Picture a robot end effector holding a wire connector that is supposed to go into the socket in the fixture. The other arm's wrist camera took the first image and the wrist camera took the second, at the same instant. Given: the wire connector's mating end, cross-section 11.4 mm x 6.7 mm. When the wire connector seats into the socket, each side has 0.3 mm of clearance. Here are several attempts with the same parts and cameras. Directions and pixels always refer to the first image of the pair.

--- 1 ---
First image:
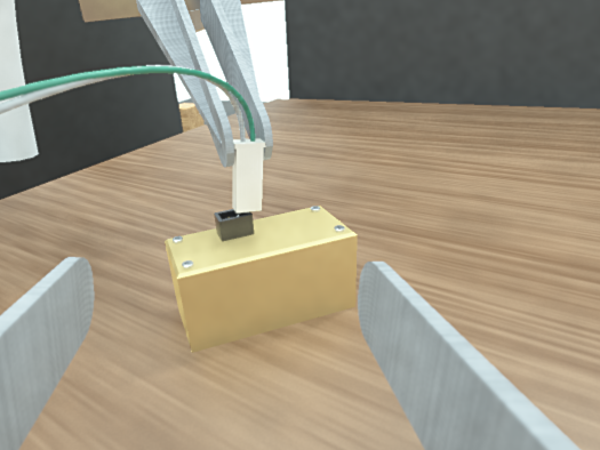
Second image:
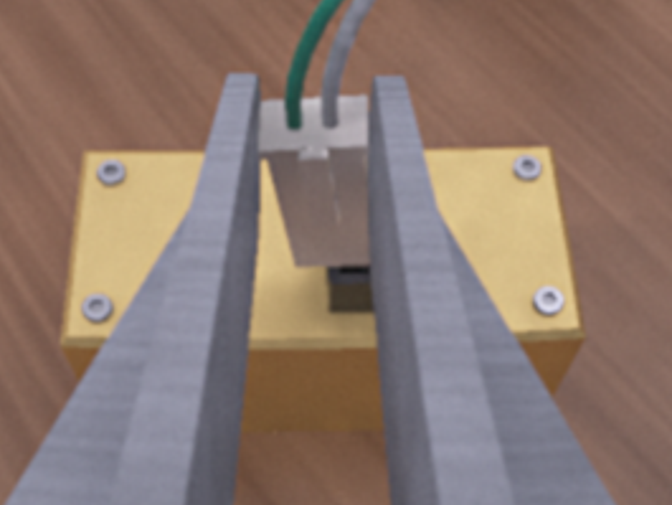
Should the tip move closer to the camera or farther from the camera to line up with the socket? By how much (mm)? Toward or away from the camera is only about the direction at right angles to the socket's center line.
1.2 mm closer

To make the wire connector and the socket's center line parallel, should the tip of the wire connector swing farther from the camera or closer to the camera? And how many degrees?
1.7° farther

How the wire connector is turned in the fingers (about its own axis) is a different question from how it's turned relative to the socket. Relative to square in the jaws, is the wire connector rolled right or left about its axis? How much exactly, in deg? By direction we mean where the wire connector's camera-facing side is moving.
0.0°

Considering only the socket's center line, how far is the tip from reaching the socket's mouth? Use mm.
0.8 mm

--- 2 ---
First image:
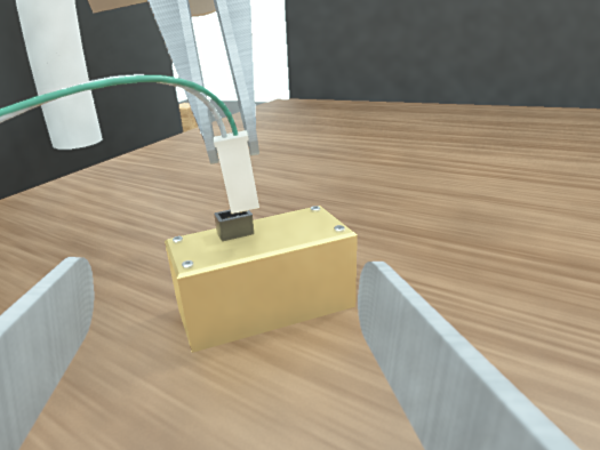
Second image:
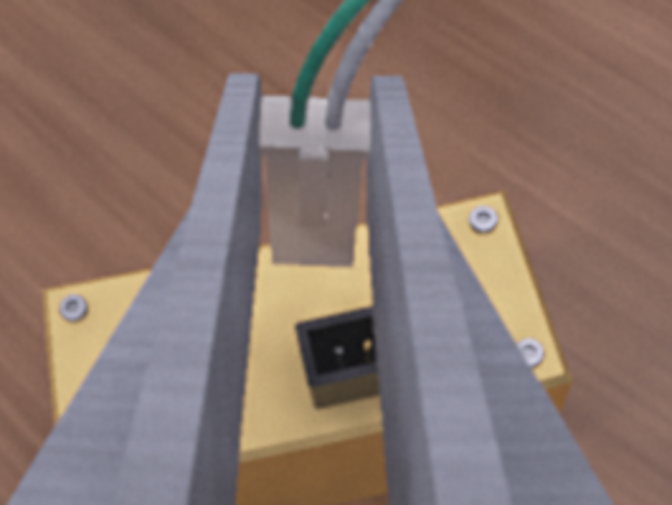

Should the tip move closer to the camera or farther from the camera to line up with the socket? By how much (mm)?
11.8 mm farther

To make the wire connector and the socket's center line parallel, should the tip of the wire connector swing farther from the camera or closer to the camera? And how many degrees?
1.3° closer

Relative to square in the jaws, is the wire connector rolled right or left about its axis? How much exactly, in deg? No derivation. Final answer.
2.0° left

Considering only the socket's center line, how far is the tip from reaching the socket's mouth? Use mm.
7.2 mm

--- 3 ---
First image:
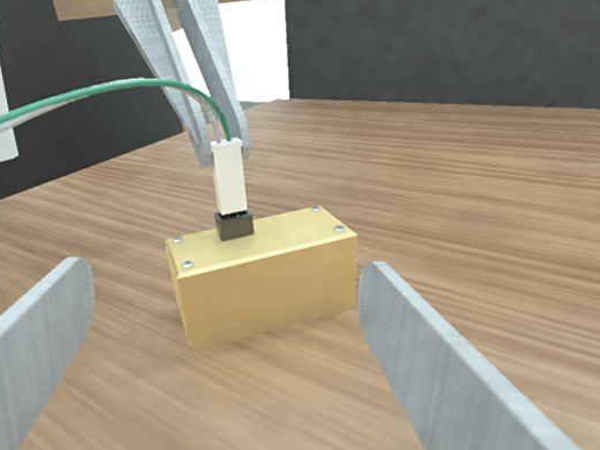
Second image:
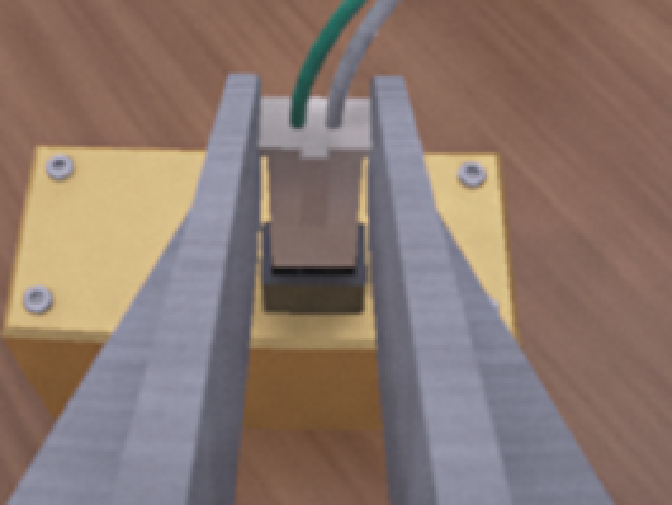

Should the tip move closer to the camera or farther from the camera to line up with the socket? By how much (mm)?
0.0 mm

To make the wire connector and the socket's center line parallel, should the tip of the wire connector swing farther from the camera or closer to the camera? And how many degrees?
0.0°

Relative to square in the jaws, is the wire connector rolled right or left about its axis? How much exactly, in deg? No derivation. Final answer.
0.0°

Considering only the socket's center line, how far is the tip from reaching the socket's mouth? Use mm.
1.9 mm

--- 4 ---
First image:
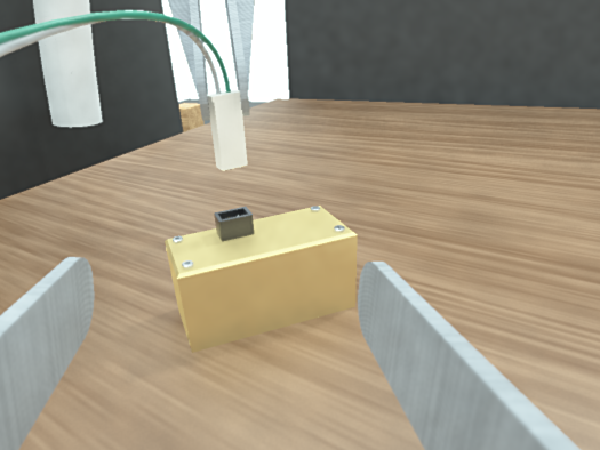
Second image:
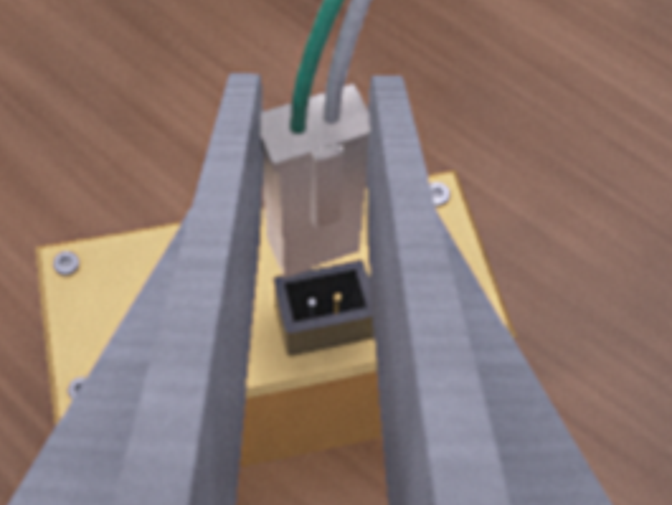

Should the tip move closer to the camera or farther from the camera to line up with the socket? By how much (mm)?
2.3 mm closer

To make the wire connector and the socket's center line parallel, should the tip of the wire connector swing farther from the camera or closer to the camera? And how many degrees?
0.0°

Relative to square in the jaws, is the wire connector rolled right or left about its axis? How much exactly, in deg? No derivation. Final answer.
22.2° right

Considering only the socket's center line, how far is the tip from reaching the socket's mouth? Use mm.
20.4 mm

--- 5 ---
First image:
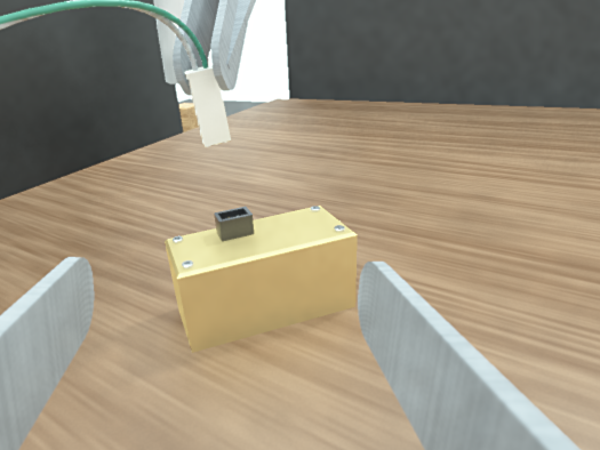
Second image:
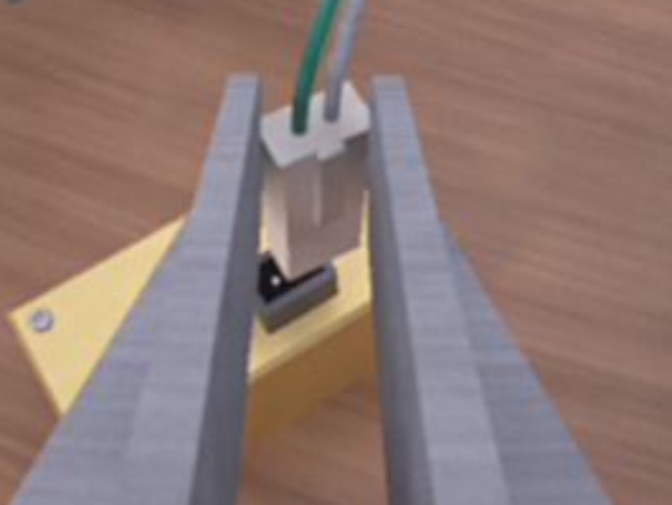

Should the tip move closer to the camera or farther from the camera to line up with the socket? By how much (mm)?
10.4 mm closer

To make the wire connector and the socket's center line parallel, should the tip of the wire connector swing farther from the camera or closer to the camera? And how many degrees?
3.1° closer

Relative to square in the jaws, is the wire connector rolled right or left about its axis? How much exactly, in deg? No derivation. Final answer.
28.3° right

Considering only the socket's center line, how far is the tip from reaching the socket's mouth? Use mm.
29.5 mm
